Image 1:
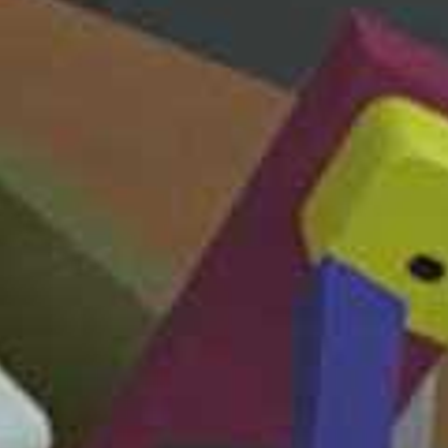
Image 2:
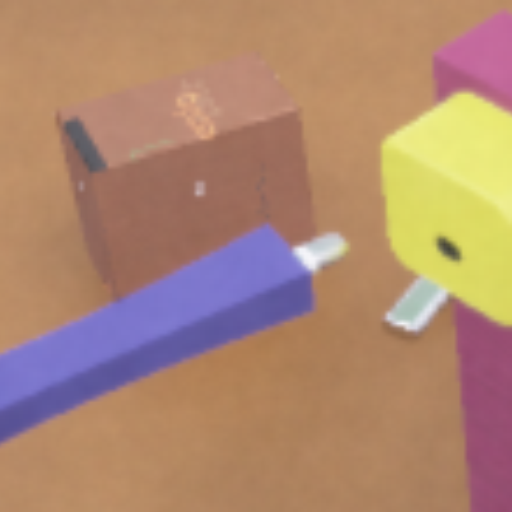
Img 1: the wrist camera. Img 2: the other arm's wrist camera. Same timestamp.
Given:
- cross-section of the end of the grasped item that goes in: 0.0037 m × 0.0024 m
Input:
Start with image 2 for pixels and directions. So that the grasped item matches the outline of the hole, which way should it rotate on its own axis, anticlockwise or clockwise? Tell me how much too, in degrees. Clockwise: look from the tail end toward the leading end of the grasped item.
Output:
Hard to tell from this view: probably between 18° clockwise and 12° anticlockwise. I'd look again from closer, or from another side.
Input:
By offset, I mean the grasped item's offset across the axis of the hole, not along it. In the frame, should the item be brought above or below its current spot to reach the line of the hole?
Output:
Below
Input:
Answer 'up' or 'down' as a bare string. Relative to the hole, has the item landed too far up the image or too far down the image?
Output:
up
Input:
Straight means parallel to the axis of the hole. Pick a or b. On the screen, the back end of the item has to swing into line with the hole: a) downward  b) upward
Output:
a
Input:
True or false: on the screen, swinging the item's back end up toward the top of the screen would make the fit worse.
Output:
True
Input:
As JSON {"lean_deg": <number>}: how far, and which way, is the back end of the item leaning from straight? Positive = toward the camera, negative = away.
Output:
{"lean_deg": -8}
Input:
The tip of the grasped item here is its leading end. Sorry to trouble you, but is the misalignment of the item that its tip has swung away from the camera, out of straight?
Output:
No
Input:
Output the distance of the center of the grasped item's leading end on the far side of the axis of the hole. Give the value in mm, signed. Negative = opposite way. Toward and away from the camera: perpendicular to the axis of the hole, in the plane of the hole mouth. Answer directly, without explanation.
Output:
7.0
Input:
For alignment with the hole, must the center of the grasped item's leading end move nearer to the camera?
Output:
yes
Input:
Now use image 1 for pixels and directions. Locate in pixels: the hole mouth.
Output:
[426, 269]
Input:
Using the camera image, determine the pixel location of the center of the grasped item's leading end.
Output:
[351, 271]
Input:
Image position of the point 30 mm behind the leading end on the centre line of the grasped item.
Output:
[340, 428]
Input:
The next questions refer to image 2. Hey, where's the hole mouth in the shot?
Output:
[448, 249]
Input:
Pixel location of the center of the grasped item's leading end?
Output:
[342, 244]
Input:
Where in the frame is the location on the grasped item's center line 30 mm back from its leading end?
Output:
[98, 354]
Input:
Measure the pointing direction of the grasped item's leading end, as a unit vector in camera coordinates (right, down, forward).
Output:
[0.78, -0.40, 0.49]
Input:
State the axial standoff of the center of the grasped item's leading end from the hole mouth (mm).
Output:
6.9 mm
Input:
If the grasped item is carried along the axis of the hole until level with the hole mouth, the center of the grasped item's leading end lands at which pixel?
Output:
[386, 214]
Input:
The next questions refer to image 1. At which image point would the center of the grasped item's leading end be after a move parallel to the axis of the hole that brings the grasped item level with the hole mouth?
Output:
[341, 235]
